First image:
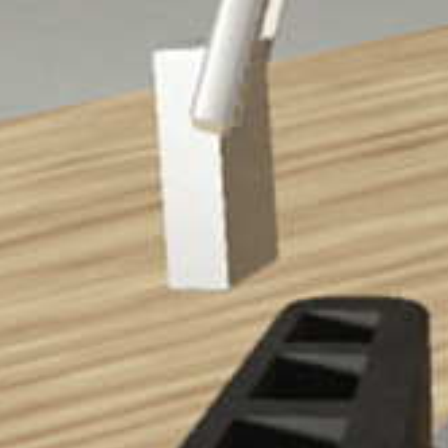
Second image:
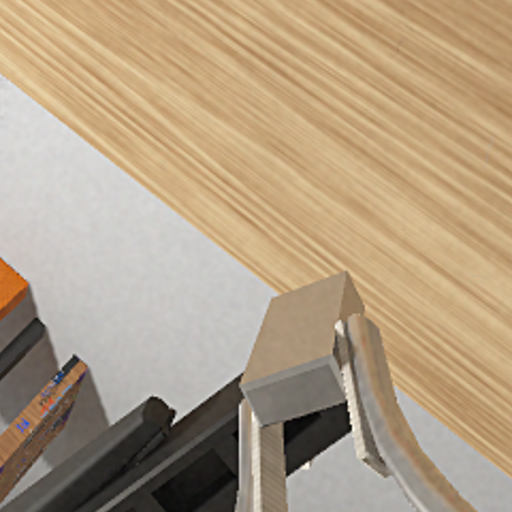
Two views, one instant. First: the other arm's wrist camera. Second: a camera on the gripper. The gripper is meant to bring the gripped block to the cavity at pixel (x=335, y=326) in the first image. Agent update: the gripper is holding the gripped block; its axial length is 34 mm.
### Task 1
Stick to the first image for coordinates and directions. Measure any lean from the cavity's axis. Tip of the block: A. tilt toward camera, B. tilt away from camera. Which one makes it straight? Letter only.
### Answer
A
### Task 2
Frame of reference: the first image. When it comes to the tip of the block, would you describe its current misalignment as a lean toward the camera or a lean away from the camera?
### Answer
Away
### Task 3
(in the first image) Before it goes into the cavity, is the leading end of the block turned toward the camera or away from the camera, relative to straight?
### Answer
away
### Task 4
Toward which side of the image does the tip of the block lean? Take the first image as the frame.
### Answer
Right
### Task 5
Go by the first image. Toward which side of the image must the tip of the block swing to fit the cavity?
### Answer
Left
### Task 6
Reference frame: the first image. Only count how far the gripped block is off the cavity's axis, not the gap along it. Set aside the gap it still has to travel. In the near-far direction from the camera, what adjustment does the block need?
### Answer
Move it nearer the camera.
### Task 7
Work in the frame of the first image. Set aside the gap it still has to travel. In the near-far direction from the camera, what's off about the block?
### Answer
It's too far from the camera.
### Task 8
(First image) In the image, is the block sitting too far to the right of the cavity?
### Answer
No
